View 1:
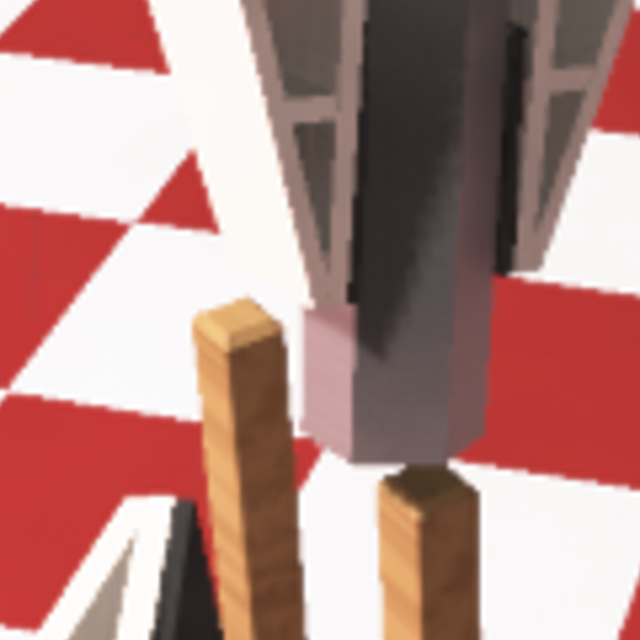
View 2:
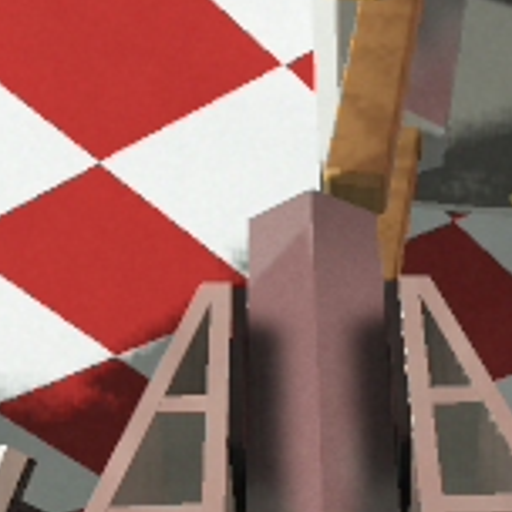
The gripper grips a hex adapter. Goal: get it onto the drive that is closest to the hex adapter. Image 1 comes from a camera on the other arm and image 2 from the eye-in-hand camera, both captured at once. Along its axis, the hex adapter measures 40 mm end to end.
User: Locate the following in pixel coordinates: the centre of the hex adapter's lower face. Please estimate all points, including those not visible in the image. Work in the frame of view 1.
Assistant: (392, 436)
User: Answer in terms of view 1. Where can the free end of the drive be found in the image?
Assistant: (427, 478)
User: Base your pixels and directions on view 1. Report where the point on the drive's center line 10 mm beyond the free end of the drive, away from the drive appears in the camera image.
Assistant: (424, 376)
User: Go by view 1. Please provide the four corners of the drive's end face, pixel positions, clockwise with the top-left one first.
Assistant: (382, 474), (435, 452), (472, 483), (418, 506)
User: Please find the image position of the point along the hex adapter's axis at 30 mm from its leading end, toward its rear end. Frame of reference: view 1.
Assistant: (407, 56)
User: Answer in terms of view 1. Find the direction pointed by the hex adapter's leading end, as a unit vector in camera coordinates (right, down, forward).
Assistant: [-0.07, 0.90, 0.42]
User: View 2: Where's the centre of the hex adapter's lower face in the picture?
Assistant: (313, 241)
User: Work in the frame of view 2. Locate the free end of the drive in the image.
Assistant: (353, 198)
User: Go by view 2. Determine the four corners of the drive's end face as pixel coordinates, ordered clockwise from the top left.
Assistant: (327, 179), (379, 184), (379, 217), (329, 212)
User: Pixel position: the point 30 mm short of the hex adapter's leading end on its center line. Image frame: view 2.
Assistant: (321, 475)
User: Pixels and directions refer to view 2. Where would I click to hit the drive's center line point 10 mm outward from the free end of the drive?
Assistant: (339, 275)
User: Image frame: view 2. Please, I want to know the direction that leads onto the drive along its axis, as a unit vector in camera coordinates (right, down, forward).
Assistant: [0.17, -0.81, 0.56]
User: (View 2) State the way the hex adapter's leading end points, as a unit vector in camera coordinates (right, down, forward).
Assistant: [-0.01, -0.72, 0.70]
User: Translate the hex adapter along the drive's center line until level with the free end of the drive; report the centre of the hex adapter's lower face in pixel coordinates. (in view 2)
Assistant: (322, 197)
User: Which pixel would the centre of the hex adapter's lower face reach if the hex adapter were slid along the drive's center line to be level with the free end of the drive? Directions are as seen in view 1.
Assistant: (395, 495)
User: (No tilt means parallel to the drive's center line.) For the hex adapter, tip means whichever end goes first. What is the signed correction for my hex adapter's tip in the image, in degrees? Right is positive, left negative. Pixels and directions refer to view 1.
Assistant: 4°
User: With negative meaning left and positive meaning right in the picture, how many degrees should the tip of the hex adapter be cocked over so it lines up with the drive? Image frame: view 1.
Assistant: 4°
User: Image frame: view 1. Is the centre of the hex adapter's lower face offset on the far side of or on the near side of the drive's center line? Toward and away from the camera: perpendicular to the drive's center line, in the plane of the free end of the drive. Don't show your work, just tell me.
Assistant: Near side
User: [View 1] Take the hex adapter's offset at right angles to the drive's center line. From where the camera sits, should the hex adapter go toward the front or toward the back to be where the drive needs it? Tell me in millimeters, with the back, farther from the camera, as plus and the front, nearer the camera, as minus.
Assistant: +2.0 mm
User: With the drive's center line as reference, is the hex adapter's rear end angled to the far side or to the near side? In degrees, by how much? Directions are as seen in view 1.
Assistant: Far side, 14°
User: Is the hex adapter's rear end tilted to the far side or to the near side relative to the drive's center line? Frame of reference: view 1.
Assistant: Far side
